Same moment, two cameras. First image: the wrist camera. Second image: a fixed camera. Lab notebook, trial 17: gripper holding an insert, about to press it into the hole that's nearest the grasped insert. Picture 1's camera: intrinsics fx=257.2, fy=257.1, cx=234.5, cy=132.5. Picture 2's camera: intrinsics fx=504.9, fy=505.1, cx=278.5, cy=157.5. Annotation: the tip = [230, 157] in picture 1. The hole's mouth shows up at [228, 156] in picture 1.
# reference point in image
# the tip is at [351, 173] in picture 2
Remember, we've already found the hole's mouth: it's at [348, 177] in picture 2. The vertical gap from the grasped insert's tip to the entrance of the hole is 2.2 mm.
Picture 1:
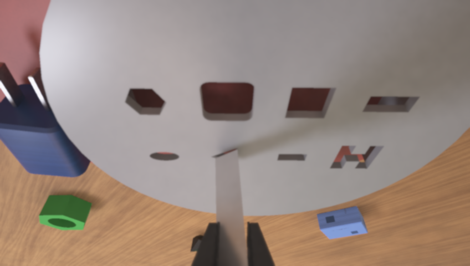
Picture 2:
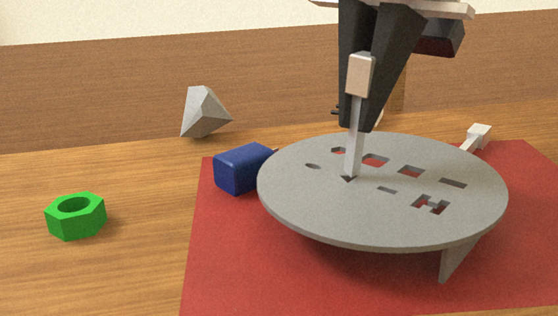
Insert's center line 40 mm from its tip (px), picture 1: [236, 257]
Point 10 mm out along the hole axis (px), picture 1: [227, 176]
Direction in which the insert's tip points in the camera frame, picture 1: [-0.06, -0.74, 0.67]
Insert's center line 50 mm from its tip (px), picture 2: [361, 99]
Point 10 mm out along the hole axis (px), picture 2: [348, 163]
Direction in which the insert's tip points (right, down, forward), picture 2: [-0.05, 0.90, 0.43]
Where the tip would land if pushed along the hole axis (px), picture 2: [351, 176]
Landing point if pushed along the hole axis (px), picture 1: [230, 153]

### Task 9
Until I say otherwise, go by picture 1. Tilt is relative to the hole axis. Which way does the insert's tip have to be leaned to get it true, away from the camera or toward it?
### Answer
Toward

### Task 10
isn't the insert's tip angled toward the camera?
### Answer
no

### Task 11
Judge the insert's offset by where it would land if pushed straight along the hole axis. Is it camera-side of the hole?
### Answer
Yes.

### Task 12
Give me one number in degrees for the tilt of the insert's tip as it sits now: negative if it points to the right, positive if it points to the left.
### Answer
+4°

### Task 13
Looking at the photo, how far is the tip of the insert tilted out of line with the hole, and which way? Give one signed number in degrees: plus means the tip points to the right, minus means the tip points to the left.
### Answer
-4°

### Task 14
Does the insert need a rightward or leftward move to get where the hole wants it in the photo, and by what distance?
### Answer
Leftward, 0.7 mm

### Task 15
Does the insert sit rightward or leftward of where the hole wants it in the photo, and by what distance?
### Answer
Rightward, 0.7 mm

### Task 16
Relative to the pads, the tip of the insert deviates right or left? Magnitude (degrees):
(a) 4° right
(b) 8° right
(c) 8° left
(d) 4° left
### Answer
d
